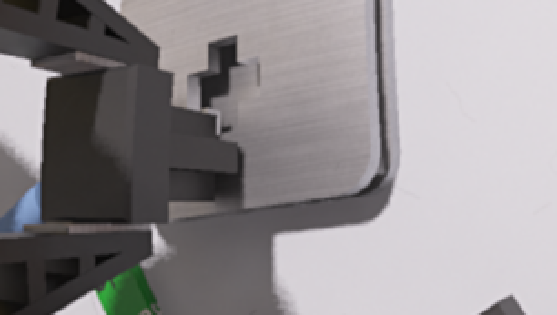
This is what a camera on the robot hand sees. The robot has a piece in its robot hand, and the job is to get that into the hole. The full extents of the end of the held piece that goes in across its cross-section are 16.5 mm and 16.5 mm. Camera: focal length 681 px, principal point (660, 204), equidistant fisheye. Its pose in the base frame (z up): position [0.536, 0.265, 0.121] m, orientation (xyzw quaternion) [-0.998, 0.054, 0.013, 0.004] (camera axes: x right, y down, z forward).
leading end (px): (204, 158)
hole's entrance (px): (222, 85)
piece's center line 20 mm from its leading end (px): (136, 151)
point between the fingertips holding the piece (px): (129, 151)
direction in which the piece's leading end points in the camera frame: [0.00, 0.00, 1.00]
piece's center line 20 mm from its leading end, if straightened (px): (134, 151)
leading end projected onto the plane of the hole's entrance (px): (209, 159)

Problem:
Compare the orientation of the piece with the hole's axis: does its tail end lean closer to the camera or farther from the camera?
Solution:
closer

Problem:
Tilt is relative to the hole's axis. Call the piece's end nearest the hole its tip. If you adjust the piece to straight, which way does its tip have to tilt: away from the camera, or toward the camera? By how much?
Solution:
Toward the camera, 1.6 degrees

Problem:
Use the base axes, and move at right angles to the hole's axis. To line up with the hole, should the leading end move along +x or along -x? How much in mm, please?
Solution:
3.8 mm +x

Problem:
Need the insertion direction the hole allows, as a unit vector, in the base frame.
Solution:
[0.00, 0.00, -1.00]

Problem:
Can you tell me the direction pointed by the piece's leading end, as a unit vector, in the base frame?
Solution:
[-0.03, 0.01, -1.00]

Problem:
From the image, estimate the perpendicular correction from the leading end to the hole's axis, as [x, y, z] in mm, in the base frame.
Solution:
[3.8, 13.8, 0.0]

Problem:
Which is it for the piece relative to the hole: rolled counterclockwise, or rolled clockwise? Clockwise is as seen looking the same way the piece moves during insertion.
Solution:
clockwise

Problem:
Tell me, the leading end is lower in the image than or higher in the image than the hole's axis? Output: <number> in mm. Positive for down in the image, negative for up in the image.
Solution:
14.3
